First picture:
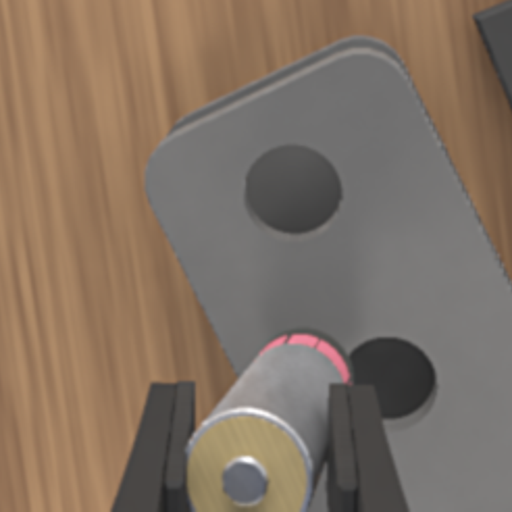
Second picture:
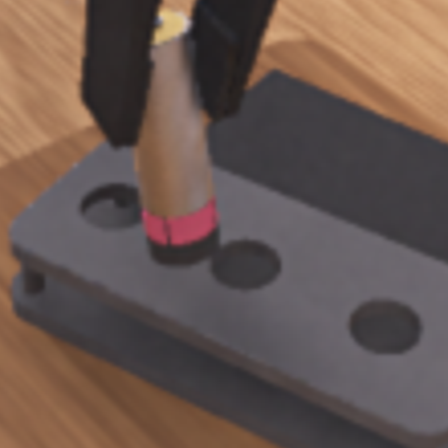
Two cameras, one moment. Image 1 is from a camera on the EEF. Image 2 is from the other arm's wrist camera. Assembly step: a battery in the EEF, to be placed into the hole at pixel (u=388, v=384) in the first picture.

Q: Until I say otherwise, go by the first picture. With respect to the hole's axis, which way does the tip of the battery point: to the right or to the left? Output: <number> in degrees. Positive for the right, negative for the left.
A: +5
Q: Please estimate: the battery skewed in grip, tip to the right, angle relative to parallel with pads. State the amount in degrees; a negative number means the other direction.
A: +9
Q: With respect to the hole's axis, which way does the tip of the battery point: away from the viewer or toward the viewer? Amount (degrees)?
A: 10° away
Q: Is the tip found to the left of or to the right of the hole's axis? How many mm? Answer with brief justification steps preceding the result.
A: Tip at (305, 377), hole at (388, 384)
Gap along the axis ≈ 7.7 mm
Pushed straight in, it lands at (307, 357)
Its miss has a component of 81.4 px to the left
Scale that way ≈ 6.63 px/mm
Offset = 81.4 / 6.63 = 12.3 mm
Final answer: 12.3 mm left
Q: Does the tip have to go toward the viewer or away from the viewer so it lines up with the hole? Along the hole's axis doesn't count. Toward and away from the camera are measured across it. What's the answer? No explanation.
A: Away
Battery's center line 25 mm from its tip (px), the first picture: (280, 420)
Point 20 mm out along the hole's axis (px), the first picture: (391, 442)
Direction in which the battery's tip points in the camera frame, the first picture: [0.17, 0.07, 0.98]
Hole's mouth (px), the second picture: (245, 264)
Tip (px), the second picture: (185, 246)
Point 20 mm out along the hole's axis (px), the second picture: (250, 188)
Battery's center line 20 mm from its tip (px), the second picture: (172, 162)
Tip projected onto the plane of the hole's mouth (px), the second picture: (183, 275)
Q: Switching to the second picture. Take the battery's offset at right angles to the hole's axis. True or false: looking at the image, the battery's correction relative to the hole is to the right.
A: True
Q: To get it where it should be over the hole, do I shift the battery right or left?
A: right
